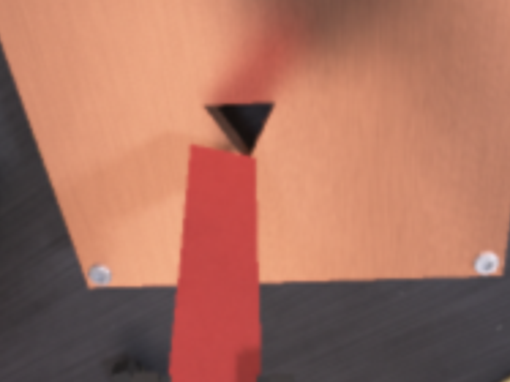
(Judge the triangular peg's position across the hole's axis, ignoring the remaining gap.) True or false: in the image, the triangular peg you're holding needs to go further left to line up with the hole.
False

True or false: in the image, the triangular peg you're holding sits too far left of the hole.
True

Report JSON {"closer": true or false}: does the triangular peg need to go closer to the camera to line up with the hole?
{"closer": true}

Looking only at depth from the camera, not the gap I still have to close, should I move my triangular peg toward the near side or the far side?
Toward the near side.

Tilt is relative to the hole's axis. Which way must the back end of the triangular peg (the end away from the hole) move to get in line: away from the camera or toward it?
Toward it

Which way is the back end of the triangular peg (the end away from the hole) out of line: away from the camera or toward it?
Away from the camera

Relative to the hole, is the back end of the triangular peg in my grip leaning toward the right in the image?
Yes

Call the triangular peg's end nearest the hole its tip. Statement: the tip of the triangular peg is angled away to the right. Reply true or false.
false

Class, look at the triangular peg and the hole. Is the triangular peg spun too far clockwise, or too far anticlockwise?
clockwise
